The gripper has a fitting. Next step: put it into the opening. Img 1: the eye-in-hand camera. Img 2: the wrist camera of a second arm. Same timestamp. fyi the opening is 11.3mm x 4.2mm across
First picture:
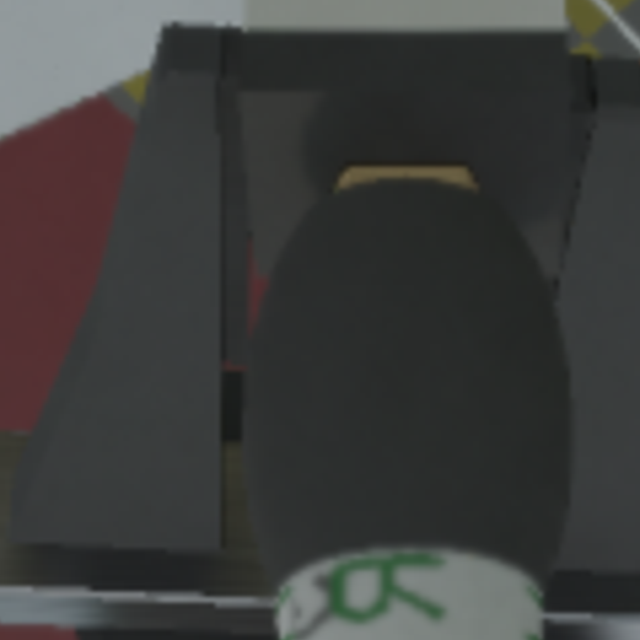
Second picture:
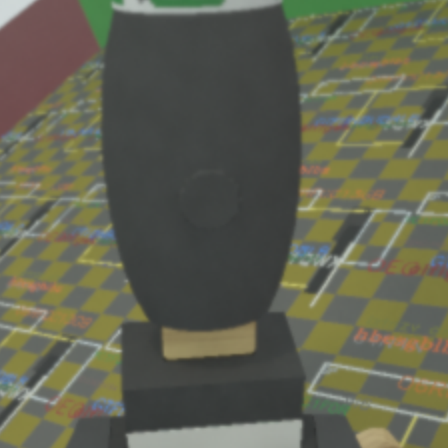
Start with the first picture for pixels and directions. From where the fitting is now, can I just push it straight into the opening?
Yes. It's lined up and straight, so push it straight in.
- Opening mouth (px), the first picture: [406, 189]
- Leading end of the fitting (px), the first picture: [406, 190]
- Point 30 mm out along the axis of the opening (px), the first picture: [408, 511]
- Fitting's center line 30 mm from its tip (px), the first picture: [408, 513]
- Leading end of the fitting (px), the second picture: [208, 347]
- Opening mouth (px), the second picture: [208, 348]
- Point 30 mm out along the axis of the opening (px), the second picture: [200, 88]
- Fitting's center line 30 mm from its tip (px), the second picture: [200, 86]
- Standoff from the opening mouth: 0.1 mm
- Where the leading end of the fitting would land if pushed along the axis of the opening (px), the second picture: [208, 348]
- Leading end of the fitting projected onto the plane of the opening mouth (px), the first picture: [406, 189]

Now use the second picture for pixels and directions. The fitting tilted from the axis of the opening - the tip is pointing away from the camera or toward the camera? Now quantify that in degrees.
0°
